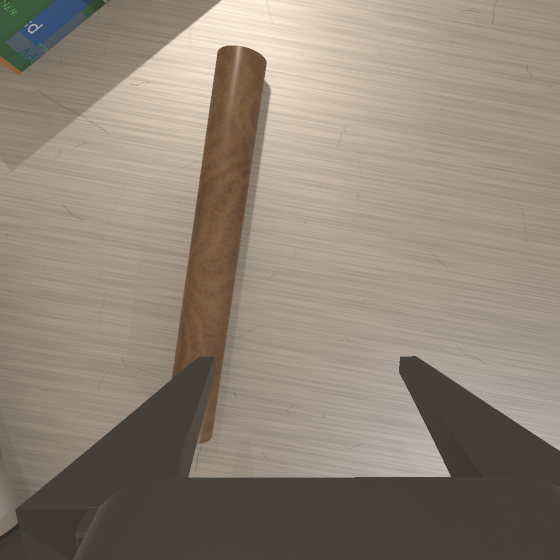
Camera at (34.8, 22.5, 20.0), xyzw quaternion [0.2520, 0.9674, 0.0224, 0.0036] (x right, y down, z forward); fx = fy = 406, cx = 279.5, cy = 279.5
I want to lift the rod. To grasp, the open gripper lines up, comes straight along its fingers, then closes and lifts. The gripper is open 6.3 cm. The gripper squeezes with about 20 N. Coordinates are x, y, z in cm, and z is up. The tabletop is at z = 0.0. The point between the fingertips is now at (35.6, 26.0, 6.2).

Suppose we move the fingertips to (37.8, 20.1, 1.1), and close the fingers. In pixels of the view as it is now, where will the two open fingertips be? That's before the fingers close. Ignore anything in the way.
(126, 248) and (262, 248)

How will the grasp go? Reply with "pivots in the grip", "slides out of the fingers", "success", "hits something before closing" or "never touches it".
success

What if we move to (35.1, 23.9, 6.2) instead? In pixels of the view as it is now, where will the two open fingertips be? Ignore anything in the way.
(197, 302) and (383, 302)

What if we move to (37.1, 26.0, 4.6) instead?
(188, 371) and (352, 371)

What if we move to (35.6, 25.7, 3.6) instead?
(221, 340) and (376, 340)

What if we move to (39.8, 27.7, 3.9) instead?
(154, 434) and (310, 434)
